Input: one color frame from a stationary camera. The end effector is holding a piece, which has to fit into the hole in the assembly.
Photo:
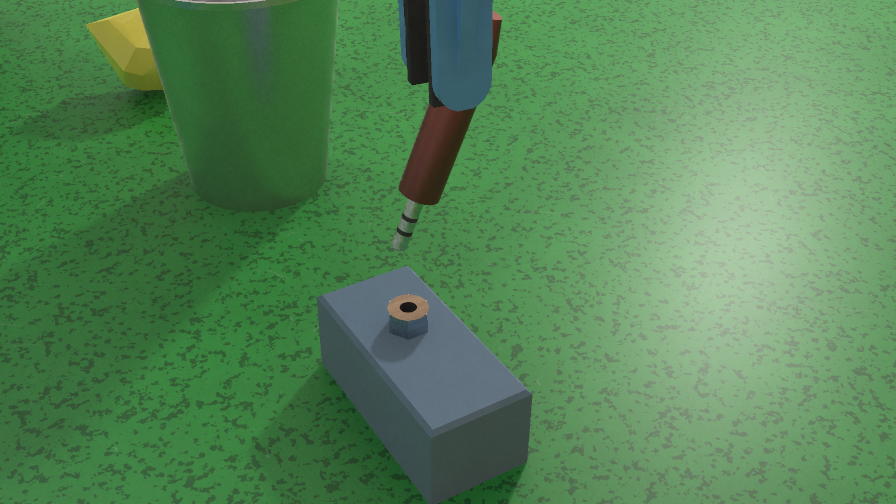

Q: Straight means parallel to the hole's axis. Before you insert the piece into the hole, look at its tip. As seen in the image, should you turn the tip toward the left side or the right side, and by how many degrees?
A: The right side, 19 degrees

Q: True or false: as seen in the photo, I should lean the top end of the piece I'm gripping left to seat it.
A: True

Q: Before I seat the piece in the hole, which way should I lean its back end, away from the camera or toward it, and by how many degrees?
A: Toward the camera, by 4 degrees.

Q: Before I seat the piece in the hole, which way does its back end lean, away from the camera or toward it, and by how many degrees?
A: Away from the camera, by 4 degrees.

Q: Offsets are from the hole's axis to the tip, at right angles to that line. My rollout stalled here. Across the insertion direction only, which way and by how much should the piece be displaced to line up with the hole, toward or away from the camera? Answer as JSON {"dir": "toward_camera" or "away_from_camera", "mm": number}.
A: {"dir": "away_from_camera", "mm": 6.1}

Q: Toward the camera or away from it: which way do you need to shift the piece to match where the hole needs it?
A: Away

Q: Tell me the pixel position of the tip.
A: (398, 248)

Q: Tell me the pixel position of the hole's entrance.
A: (408, 307)

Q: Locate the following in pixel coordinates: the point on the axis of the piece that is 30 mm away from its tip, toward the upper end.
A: (444, 126)

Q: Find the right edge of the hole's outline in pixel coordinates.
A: (416, 307)

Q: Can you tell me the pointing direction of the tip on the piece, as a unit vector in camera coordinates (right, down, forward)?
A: [-0.33, 0.81, 0.47]

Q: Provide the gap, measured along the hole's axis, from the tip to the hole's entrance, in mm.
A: 21.1 mm

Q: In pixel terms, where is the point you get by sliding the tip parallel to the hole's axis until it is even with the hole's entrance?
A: (399, 324)

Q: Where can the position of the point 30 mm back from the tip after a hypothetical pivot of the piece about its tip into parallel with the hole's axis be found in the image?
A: (395, 124)

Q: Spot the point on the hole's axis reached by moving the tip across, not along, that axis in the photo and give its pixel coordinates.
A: (407, 232)
